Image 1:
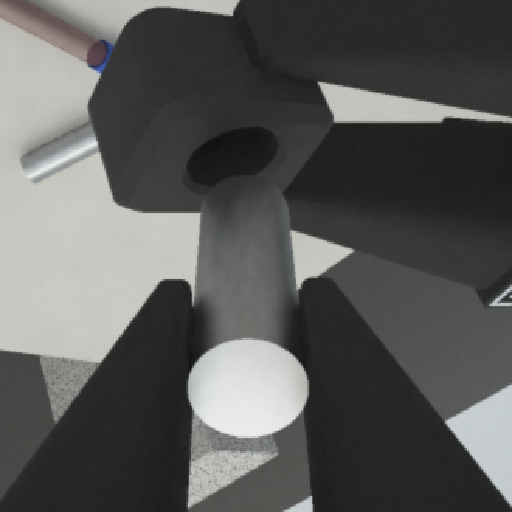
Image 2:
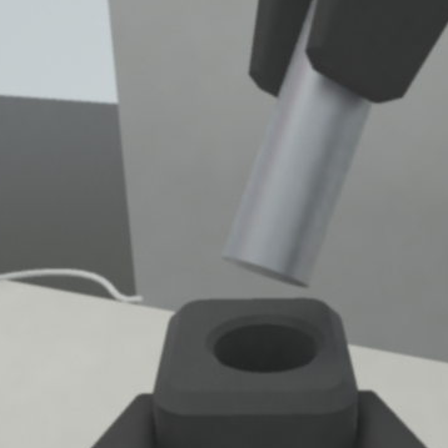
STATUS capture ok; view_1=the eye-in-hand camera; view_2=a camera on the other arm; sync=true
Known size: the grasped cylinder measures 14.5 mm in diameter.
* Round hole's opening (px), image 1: (235, 163)
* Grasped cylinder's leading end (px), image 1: (244, 214)
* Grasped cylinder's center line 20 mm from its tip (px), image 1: (245, 278)
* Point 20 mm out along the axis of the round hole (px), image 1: (272, 260)
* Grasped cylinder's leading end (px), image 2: (265, 272)
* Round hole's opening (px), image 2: (265, 341)
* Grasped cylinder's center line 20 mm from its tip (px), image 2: (306, 153)
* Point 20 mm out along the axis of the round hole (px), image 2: (264, 223)
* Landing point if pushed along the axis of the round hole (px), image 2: (265, 334)
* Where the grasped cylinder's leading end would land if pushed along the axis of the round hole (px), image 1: (224, 162)
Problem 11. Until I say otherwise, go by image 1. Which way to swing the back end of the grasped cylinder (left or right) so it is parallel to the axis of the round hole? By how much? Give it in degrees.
8.7° right
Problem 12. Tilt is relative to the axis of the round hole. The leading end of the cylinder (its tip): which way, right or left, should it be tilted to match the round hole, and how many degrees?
Left, 8.7°
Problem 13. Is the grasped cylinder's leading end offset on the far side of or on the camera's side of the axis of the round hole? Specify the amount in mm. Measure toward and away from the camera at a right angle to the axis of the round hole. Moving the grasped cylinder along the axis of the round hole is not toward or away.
1 mm to the camera's side
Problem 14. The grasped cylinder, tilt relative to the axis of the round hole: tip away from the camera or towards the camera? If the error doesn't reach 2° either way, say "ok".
Away
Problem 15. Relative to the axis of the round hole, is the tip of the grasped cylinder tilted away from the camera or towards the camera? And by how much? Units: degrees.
33.9° away
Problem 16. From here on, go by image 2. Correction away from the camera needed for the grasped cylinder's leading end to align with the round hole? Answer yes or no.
No
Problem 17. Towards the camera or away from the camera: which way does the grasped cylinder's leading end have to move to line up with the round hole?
Towards
